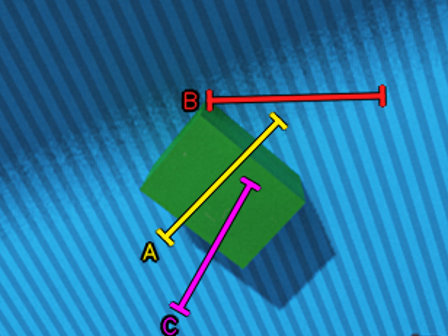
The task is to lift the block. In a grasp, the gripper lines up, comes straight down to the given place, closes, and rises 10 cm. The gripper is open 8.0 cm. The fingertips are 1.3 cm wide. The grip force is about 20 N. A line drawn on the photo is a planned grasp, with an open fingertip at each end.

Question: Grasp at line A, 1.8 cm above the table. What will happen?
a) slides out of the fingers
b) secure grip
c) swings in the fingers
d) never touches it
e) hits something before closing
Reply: b
